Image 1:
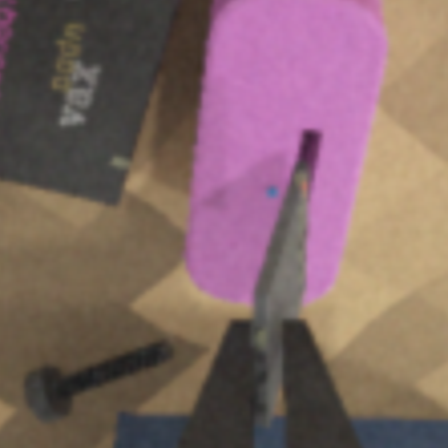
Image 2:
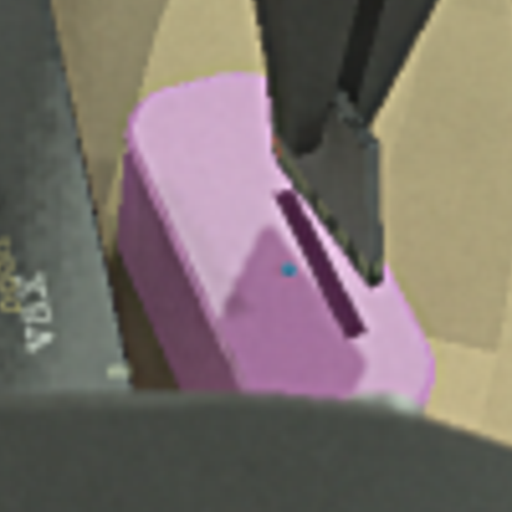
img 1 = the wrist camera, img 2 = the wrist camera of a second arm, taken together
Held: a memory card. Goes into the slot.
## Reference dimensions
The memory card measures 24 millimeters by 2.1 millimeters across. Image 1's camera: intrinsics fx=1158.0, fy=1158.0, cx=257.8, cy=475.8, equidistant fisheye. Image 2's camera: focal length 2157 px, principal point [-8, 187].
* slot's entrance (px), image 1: [300, 194]
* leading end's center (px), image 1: [301, 226]
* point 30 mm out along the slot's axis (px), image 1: [302, 319]
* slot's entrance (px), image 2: [319, 261]
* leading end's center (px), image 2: [327, 220]
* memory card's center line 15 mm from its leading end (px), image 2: [323, 156]
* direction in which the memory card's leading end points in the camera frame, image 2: [0.16, 0.55, 0.82]
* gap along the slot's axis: 9 mm
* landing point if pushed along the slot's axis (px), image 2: [318, 259]
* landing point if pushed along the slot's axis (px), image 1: [301, 192]
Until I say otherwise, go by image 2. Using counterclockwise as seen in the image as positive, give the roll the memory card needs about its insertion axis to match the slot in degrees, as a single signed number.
-8.1
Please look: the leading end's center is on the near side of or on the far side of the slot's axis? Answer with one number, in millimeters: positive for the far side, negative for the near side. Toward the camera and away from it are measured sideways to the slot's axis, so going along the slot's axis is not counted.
0
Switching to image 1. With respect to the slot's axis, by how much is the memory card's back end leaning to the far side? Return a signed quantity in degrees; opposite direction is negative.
-1.8
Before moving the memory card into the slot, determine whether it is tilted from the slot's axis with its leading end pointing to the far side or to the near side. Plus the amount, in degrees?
far side, 1.8°
